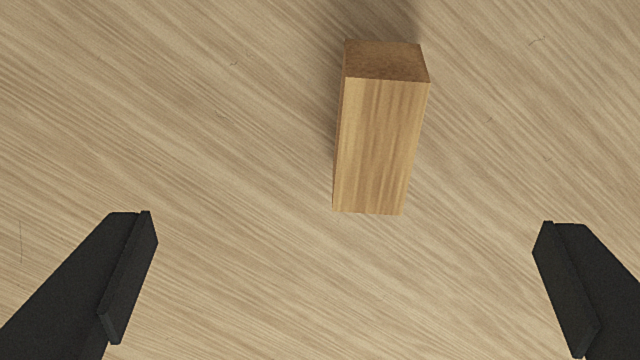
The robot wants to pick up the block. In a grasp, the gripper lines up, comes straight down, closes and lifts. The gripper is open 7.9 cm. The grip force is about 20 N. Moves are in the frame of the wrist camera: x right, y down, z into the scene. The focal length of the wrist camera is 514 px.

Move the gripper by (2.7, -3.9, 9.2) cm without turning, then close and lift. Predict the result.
It's held firmly, and lifts cleanly.

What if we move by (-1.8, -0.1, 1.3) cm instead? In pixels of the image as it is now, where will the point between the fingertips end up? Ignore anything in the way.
(263, 221)

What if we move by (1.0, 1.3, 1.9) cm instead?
(381, 278)
